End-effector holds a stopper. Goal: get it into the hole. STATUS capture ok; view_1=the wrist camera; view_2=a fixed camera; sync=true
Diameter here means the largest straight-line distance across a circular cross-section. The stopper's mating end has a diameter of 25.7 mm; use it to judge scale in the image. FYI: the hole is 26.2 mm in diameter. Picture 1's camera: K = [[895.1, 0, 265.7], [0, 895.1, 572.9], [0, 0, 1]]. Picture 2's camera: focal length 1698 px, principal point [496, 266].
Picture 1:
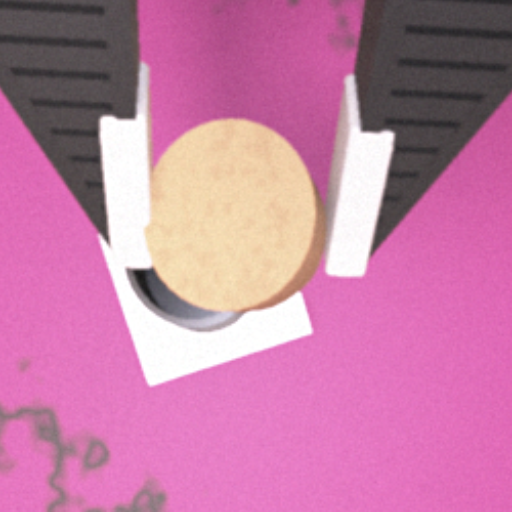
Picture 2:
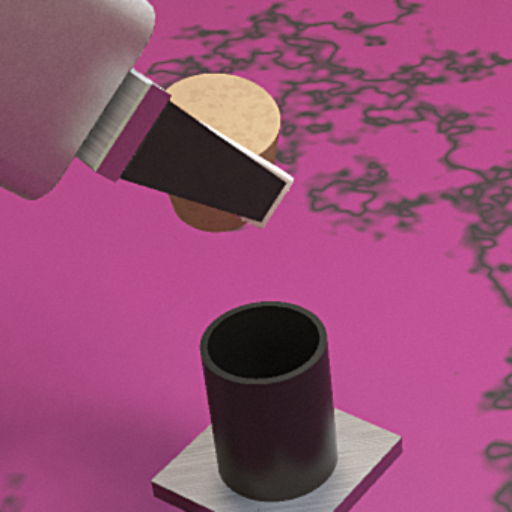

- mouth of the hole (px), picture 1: [191, 255]
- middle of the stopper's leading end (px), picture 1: [270, 244]
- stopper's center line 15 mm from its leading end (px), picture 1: [247, 230]
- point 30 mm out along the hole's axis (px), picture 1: [179, 236]
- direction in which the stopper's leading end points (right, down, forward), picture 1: [0.25, -0.19, 0.95]
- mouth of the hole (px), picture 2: [263, 341]
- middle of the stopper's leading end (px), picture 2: [215, 199]
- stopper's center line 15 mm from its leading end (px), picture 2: [216, 154]
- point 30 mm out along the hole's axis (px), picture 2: [250, 238]
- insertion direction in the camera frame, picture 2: [0.01, 0.78, 0.62]
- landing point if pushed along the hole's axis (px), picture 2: [229, 305]
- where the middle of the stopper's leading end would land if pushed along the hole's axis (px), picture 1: [268, 263]

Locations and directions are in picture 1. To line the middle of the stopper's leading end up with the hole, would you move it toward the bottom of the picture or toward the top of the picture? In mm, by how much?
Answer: 2 mm up

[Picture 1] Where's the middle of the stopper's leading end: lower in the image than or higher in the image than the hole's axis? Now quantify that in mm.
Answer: 2 mm lower

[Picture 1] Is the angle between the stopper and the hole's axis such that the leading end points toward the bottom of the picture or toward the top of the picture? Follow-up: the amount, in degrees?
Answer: 2° down
